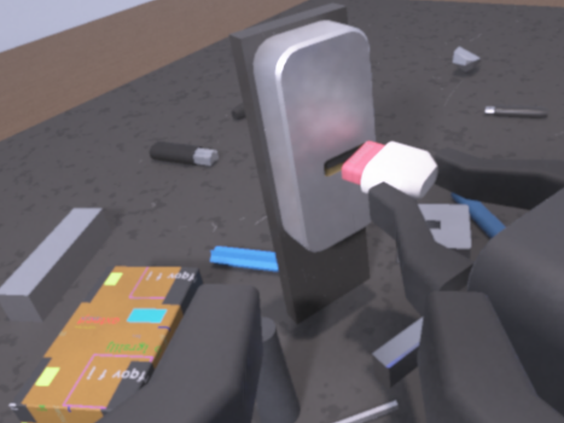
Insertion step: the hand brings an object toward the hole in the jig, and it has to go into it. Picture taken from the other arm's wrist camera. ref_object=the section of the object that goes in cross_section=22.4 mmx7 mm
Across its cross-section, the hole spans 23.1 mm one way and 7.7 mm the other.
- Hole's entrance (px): [346, 159]
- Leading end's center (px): [356, 159]
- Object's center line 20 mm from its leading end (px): [401, 173]
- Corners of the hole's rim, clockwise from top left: [322, 162], [366, 141], [367, 157], [324, 178]
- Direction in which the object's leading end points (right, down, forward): [-0.85, -0.29, 0.44]
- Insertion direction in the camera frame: [-0.60, -0.37, 0.71]
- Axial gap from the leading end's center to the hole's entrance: 0.0067 m
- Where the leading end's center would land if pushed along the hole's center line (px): [345, 153]
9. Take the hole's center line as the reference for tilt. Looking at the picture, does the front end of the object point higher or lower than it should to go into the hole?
lower
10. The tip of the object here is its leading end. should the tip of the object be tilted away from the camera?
yes
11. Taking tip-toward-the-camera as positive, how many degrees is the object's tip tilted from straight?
19 degrees
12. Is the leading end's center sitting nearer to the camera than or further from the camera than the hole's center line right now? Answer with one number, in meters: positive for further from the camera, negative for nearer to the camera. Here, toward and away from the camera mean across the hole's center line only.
-0.0019
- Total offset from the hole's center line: 0.0027 m
